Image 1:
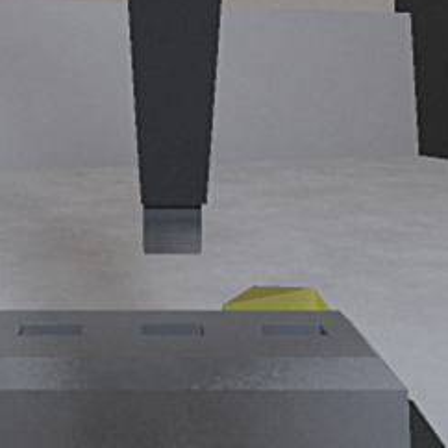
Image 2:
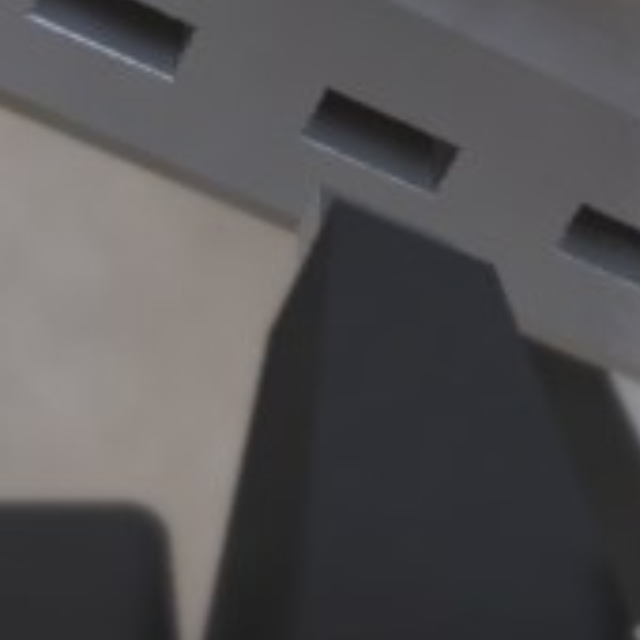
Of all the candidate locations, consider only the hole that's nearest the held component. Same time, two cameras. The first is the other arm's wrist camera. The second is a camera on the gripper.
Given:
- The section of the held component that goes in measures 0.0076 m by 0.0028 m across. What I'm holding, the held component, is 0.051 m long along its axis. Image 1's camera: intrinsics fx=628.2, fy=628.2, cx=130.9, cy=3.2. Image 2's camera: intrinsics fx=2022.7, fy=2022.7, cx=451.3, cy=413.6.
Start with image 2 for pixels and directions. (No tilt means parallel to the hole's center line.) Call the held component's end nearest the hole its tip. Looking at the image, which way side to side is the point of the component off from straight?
Left

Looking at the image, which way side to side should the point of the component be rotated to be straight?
Right

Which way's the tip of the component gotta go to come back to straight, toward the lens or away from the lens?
Toward
